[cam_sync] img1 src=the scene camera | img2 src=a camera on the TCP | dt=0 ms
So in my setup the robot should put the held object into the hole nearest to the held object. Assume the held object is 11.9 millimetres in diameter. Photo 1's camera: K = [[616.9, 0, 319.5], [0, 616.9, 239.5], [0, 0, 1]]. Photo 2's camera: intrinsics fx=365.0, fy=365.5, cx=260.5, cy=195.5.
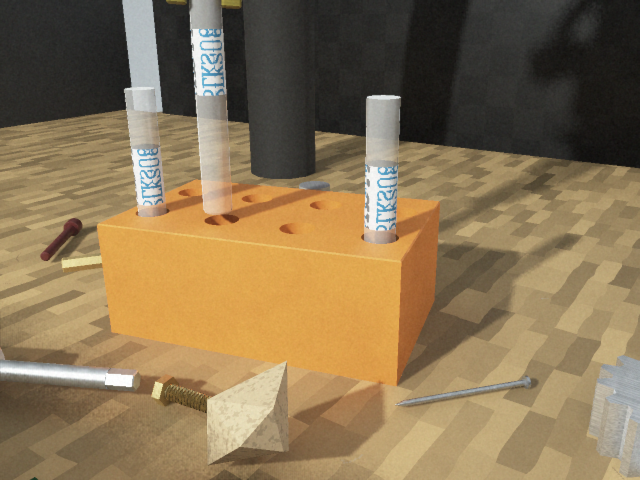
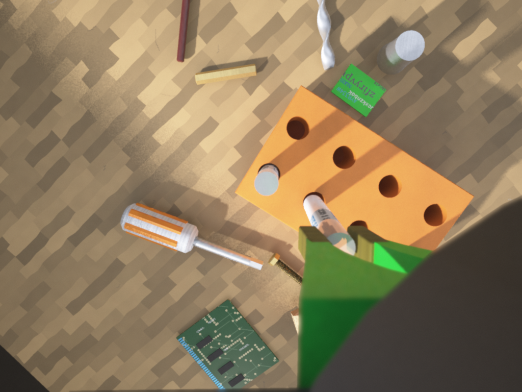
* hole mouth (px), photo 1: (221, 219)
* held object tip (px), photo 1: (218, 211)
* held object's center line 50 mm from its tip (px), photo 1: (210, 87)
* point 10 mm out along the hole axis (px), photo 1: (220, 196)
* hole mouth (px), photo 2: (314, 203)
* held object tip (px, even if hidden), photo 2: (312, 204)
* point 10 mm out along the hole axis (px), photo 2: (315, 205)
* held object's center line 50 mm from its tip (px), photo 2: (323, 221)
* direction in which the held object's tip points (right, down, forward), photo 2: [0.04, -0.15, 0.99]
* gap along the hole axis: 3.9 mm
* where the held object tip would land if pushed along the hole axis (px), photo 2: (312, 203)
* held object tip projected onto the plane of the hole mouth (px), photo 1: (218, 220)
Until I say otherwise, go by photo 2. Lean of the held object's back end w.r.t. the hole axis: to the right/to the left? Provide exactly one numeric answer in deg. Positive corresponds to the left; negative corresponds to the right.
0
